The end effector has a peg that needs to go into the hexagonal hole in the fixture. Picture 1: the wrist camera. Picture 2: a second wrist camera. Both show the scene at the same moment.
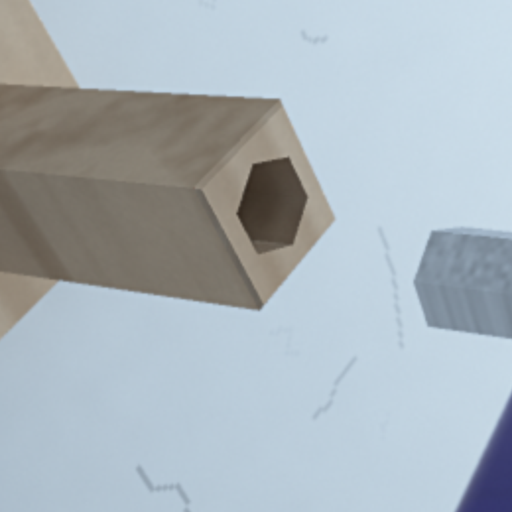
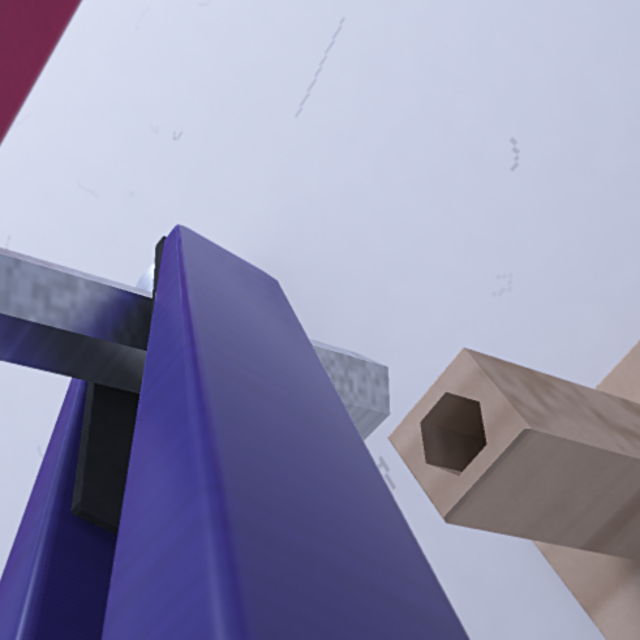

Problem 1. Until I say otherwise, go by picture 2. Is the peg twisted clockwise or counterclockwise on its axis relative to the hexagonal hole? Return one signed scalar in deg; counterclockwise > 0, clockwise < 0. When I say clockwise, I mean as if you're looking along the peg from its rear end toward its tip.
-6
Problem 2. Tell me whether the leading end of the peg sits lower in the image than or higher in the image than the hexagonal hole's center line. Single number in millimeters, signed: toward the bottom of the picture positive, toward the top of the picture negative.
-1.0
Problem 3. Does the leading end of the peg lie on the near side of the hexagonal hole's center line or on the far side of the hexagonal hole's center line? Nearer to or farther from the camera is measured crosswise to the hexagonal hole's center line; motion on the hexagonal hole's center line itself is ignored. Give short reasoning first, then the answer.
Picture 2: tip at (357, 398), hexagonal hole at (452, 433)
Picture 1: tip at (445, 275), hexagonal hole at (273, 205)
Let g be the gap along the axis, d the offset away from picture 2's camera, and s the offset downward in picture 2
s ≈ -1.0 mm
In picture 2 it looks 8.8 mm out along the axis: 0.65 g + 0.76 d = 8.8
In picture 1 it looks 4.3 mm across the axis (down is positive): -0.97 d - 0.24 s = 4.3
Solving: g = 18.4 mm, d = -4.2 mm
Answer: Near side
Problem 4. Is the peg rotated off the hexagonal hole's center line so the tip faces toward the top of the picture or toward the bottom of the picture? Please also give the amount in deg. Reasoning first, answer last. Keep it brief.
Tip at (357, 398)
30 mm back along its center line: (90, 327)
If it were straight, that would be at (90, 327)
The difference has a component of 0.0 px toward the top of the picture
At about 12.6 px/mm, that's 0.0 / 12.6 = 0.0 mm
Its rear end leans asin(0.0 / 30) = 0° that way
Answer: 0°
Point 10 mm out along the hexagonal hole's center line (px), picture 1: (366, 214)
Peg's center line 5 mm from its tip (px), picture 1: (498, 282)
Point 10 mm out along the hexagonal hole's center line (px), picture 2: (386, 415)
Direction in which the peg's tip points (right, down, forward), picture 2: [0.83, 0.25, 0.51]
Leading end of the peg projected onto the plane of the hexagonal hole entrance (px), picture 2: (486, 432)
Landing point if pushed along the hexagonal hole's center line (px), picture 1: (267, 253)
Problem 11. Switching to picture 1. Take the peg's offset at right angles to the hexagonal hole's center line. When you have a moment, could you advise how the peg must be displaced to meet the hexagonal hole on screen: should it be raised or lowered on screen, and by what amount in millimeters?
Raised, 4.3 mm
